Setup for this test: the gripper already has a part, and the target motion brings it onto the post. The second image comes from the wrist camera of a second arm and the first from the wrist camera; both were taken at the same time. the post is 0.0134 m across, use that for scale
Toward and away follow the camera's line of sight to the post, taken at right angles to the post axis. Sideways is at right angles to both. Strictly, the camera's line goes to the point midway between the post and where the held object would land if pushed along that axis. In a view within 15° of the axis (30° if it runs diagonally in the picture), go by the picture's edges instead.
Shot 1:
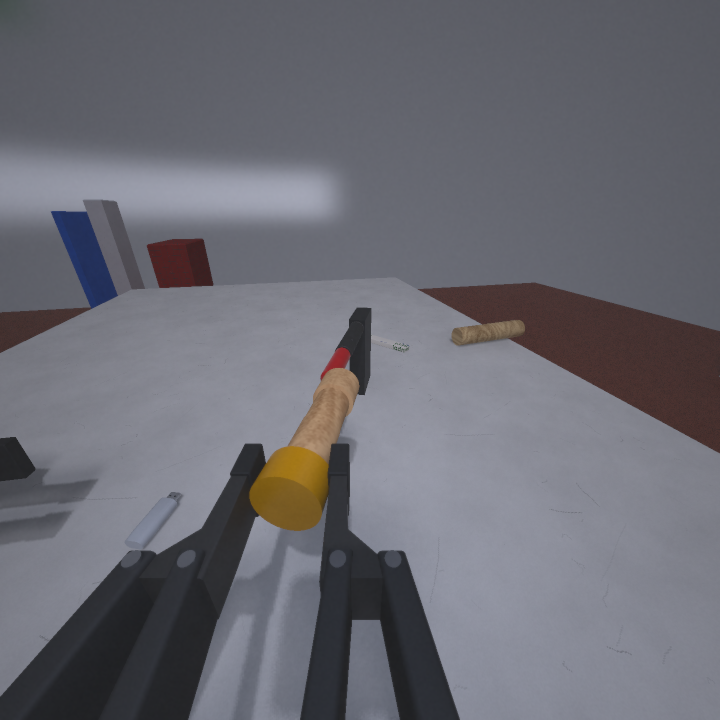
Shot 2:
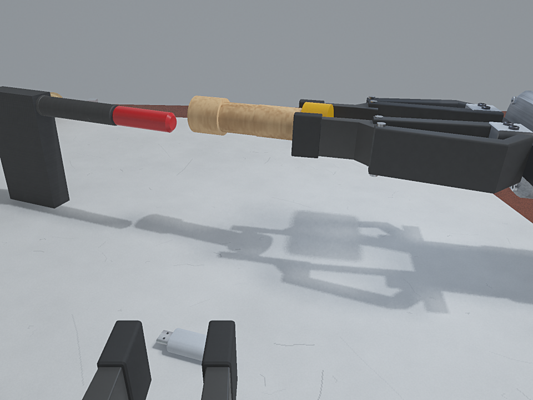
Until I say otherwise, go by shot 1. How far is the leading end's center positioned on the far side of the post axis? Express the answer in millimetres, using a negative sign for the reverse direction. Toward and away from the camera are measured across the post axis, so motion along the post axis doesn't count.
-9

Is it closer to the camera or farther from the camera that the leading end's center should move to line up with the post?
Farther

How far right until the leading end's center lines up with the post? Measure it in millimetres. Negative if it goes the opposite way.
-9

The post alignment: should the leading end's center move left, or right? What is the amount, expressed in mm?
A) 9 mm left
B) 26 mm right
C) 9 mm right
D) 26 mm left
A

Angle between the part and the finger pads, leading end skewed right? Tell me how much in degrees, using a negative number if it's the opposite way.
9.8

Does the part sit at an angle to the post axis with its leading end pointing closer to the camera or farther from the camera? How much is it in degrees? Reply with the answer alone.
Farther, 1.1 degrees

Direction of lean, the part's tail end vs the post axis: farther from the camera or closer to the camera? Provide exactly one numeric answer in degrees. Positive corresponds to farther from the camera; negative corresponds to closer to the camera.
-1.1
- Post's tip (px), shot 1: [328, 380]
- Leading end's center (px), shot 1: [341, 384]
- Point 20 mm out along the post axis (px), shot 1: [320, 396]
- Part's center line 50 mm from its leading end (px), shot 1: [318, 433]
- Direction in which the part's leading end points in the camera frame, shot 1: [0.17, -0.42, 0.89]
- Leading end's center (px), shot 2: [195, 114]
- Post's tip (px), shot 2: [173, 123]
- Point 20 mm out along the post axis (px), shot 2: [200, 126]
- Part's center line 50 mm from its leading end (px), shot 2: [265, 121]
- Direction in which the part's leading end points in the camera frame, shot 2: [-0.95, -0.15, 0.28]
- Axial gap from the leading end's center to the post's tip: 11 mm
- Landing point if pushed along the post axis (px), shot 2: [181, 112]
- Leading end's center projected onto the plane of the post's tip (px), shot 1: [344, 376]
